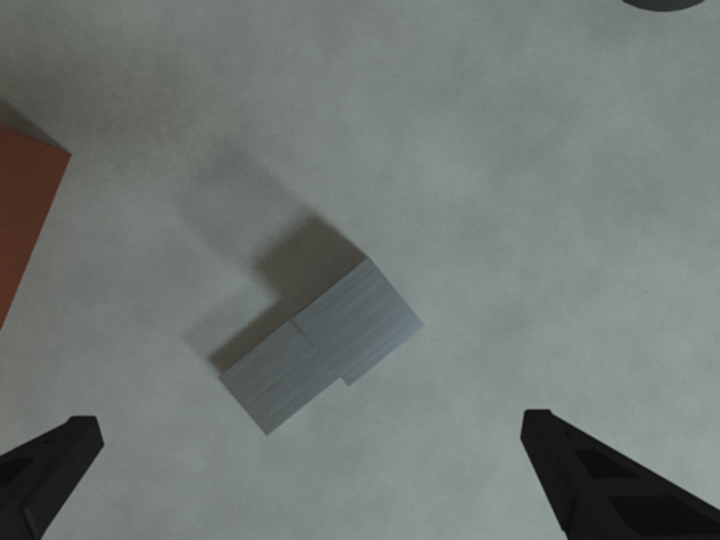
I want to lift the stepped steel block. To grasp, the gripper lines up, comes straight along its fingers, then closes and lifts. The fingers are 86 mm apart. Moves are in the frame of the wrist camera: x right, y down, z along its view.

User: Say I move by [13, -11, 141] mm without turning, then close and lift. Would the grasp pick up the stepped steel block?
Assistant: Yes
